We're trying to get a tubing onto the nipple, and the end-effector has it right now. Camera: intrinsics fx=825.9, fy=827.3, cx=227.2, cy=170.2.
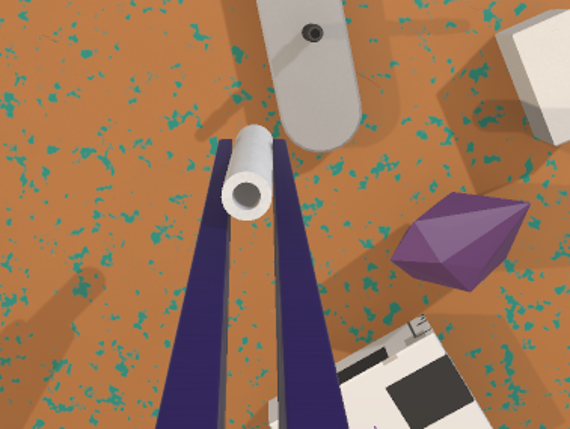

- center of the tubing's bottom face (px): (254, 143)
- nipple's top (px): (315, 33)
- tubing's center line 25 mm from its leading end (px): (251, 163)
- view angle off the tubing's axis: 11°
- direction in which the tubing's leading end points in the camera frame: [0.06, -0.22, 0.97]
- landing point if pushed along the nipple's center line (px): (254, 134)
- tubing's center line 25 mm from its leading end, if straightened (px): (253, 159)
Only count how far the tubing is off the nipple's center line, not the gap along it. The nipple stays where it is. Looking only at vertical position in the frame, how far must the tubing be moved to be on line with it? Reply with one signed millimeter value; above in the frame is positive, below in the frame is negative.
+27 mm
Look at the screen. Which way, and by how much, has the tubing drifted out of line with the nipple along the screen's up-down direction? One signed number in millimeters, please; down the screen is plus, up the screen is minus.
+27 mm
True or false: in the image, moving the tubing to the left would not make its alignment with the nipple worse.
False
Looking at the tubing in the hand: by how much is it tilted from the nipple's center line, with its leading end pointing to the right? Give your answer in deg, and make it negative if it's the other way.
1
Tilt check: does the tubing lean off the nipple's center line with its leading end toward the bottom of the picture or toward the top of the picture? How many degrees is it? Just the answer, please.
up, 2°
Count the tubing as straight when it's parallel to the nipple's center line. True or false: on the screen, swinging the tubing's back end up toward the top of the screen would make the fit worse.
False
